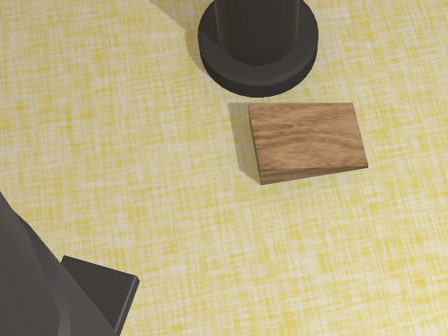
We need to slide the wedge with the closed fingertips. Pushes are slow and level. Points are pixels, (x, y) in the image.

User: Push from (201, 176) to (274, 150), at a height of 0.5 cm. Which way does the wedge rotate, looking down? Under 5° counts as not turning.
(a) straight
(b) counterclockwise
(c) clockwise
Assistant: a
